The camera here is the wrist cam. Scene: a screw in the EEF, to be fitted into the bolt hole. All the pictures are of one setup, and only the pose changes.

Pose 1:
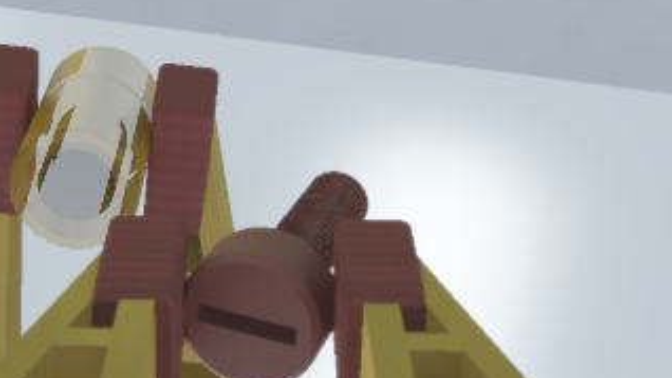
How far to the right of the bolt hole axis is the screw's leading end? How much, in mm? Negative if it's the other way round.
+31.7
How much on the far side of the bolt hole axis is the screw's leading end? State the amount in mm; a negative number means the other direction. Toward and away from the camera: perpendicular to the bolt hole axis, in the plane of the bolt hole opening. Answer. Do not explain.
-3.8
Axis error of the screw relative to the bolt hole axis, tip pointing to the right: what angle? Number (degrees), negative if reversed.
+18
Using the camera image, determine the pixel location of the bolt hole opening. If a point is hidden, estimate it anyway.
(74, 190)

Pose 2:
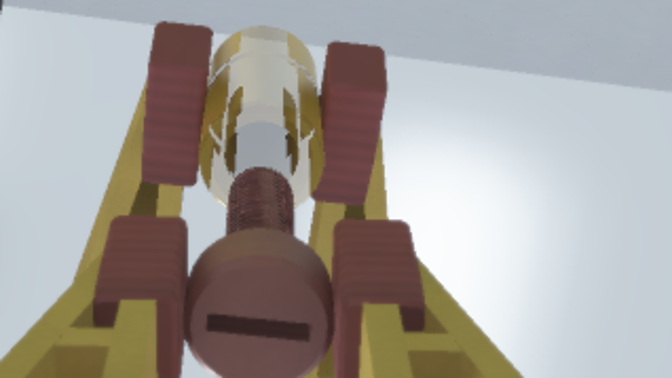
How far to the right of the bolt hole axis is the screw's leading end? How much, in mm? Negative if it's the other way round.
0.0
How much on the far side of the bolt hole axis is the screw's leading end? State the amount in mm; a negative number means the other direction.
0.0
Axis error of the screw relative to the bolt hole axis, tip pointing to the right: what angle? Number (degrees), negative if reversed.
0
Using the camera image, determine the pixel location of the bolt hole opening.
(261, 161)
